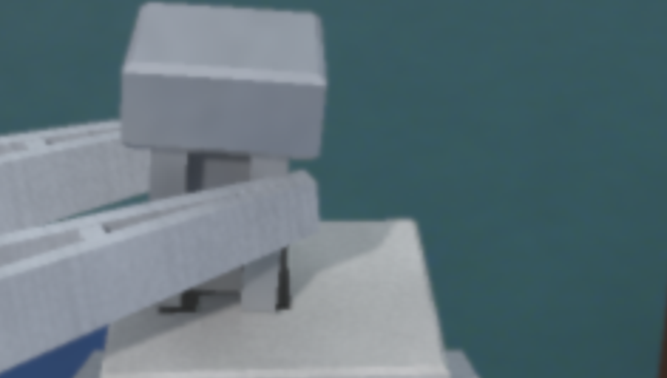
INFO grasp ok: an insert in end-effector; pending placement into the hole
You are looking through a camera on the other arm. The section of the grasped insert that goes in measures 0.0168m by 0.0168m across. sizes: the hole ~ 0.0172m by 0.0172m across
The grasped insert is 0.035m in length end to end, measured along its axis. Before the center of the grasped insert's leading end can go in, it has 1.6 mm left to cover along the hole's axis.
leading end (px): [212, 278]
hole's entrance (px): [226, 277]
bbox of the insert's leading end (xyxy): [149, 247, 271, 312]
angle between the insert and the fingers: 99 degrees
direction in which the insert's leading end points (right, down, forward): [-0.10, 0.81, 0.57]
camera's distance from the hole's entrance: 18.5 cm
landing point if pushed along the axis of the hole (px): [213, 288]
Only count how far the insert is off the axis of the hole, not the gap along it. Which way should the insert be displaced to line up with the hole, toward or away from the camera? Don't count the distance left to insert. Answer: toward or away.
away
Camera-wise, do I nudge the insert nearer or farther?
farther
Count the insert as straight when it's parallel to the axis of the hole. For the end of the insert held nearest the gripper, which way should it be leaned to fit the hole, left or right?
left
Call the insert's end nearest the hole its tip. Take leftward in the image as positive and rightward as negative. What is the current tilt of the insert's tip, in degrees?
5°
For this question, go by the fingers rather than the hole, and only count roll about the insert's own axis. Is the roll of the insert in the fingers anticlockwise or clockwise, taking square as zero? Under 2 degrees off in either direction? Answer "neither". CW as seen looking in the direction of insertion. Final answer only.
clockwise
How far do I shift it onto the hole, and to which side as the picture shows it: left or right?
1.8 mm to the right
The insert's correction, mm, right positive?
1.8 mm
